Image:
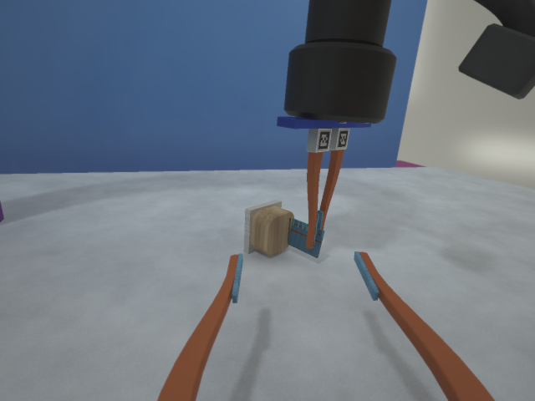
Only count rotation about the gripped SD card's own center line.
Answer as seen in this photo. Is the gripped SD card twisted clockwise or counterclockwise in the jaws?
Clockwise

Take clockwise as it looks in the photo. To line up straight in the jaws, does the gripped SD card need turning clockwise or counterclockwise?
Counterclockwise
